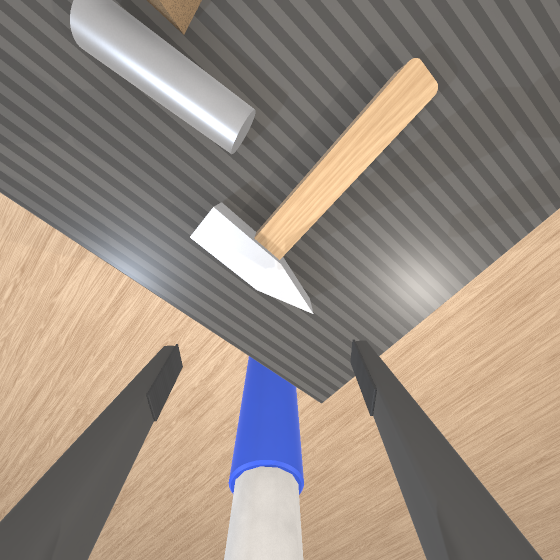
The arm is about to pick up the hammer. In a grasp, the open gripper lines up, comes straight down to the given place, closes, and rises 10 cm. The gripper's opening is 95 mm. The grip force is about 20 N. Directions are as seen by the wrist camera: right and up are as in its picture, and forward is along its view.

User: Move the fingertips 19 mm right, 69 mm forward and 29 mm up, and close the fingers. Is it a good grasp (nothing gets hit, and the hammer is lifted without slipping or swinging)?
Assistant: No.
